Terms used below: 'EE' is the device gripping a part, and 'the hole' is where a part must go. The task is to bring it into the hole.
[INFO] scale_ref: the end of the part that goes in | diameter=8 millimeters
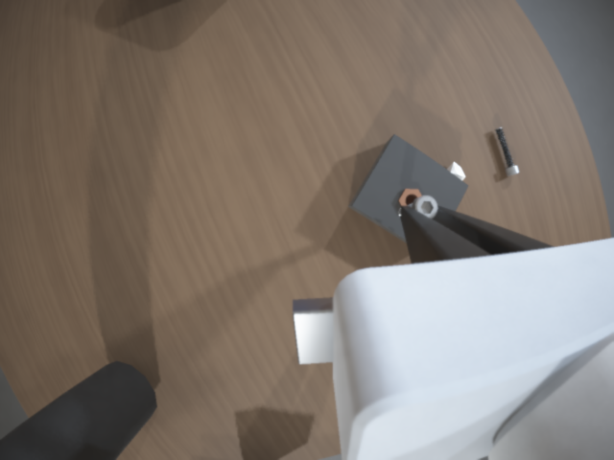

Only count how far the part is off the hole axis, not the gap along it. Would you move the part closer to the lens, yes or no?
No

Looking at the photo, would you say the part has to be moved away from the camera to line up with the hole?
Yes

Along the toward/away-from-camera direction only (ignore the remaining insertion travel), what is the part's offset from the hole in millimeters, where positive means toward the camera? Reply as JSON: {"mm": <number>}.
{"mm": 8.2}

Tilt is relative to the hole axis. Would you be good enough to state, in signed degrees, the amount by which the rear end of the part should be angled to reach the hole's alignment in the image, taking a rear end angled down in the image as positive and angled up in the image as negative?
+3.8°

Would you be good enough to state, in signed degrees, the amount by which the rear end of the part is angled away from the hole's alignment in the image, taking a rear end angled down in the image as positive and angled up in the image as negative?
-3.8°

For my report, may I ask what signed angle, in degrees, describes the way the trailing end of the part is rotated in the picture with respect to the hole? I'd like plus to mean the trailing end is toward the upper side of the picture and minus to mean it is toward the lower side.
+3.8°

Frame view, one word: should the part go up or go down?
up

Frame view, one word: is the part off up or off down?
down

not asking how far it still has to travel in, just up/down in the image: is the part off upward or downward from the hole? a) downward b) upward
a
